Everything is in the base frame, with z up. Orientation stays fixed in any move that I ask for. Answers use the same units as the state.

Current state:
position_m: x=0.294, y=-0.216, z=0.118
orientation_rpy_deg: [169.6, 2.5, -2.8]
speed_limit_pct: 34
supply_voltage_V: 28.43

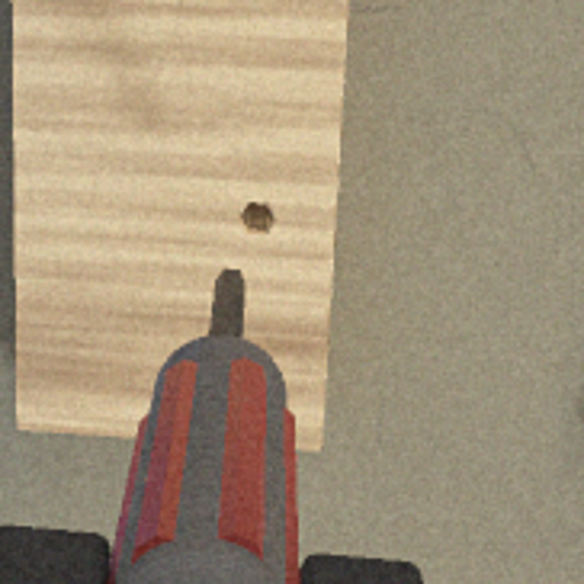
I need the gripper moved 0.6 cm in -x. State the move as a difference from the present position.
x=-0.006, y=0.000, z=0.000
